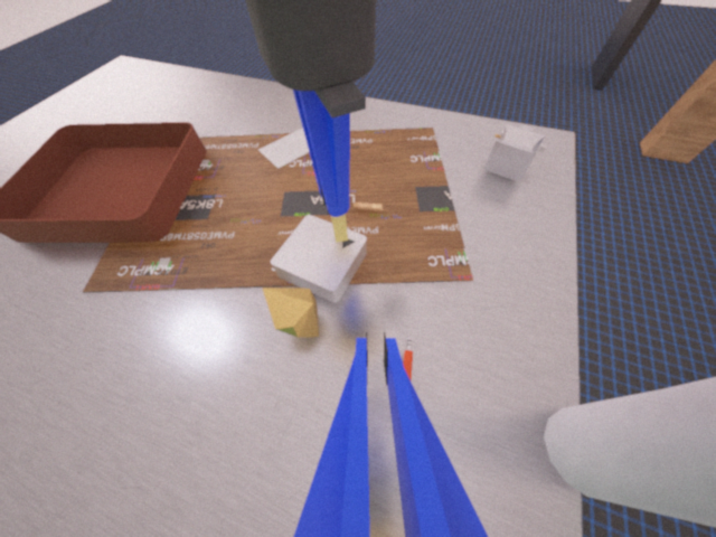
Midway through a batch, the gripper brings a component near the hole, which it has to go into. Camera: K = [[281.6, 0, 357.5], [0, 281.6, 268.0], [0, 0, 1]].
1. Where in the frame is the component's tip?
(341, 238)
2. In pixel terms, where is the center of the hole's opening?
(346, 242)
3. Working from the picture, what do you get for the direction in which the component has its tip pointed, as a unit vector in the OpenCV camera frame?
[0.05, 0.56, 0.83]
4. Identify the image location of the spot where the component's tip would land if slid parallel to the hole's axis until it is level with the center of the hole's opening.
(341, 239)
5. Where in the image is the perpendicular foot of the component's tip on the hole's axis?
(346, 241)
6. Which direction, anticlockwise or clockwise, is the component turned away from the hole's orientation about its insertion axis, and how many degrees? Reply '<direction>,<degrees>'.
clockwise,20.5
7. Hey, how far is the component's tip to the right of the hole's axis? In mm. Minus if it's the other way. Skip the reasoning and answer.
-4.8
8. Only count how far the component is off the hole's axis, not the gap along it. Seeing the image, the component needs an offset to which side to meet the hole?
The right
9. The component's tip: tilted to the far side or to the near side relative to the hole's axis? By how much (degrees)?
Near side, 2.8°
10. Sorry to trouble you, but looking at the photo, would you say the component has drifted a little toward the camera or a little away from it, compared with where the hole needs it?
away
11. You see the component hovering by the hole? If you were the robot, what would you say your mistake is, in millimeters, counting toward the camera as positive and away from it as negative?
-4.4 mm
